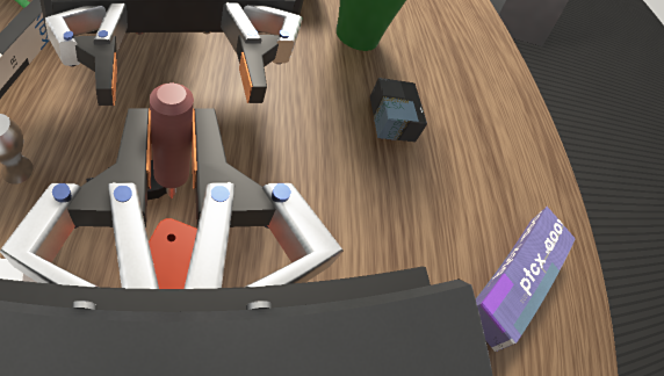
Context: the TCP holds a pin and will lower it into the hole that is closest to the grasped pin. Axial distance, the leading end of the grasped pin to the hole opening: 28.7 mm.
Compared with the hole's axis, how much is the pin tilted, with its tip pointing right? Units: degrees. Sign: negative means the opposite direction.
0
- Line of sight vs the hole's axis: 24°
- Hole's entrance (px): x=171, y=237
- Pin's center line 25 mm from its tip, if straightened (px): x=171, y=159
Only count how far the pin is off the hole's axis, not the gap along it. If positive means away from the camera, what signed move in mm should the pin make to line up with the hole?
-2.9 mm
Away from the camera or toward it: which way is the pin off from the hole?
away
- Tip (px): x=171, y=198
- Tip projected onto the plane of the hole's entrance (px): x=171, y=231
